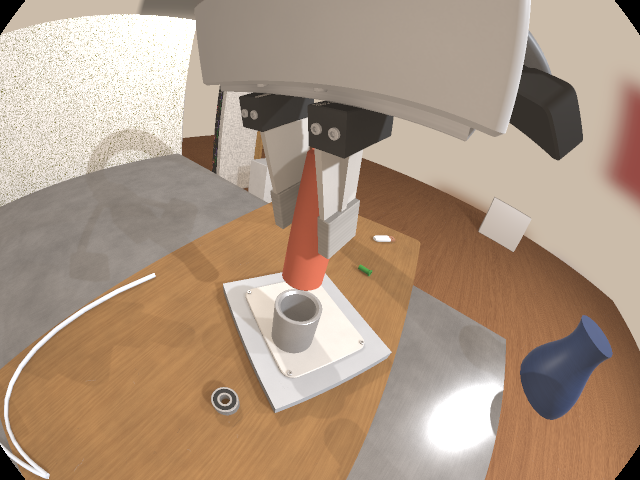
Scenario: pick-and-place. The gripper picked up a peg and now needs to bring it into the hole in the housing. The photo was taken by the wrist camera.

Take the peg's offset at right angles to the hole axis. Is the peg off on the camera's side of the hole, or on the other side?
the camera's side

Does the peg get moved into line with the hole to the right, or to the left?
right

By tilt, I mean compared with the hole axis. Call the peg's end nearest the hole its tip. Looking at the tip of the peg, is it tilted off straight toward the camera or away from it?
Toward
